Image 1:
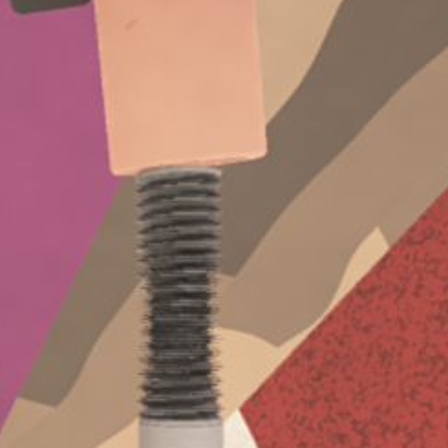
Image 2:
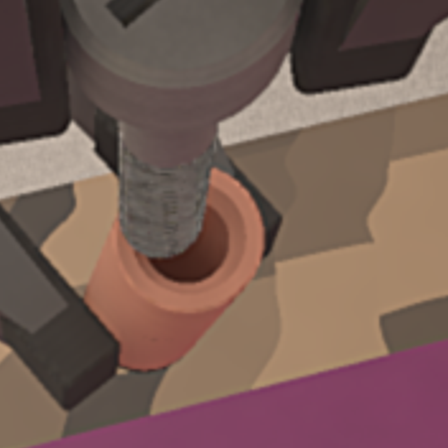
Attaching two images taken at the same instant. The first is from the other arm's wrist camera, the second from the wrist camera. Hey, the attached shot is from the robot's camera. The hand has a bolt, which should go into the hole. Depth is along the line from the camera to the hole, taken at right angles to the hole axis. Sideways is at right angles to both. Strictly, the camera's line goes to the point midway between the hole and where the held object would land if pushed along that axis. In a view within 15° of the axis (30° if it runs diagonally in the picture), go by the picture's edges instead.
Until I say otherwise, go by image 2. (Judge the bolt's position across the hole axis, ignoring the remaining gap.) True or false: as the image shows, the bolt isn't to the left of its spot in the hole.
False

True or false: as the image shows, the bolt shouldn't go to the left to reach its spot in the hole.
True

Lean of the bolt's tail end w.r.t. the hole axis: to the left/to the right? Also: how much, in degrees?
8 degrees left

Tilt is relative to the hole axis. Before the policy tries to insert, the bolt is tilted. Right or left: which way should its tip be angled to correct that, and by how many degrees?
Left, 8 degrees

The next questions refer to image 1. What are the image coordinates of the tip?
(178, 171)

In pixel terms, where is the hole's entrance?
(187, 165)

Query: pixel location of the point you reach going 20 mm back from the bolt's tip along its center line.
(179, 345)

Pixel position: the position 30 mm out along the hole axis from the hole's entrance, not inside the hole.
(210, 412)

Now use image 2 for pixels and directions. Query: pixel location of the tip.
(160, 218)

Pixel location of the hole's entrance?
(189, 237)

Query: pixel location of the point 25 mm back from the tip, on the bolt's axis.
(167, 134)

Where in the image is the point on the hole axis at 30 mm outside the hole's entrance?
(247, 144)

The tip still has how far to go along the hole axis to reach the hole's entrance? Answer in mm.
0.7 mm

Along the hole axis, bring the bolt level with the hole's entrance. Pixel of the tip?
(159, 220)

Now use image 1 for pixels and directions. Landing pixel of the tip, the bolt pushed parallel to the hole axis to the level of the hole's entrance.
(177, 165)

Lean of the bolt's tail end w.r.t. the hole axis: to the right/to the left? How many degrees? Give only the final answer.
4 degrees left
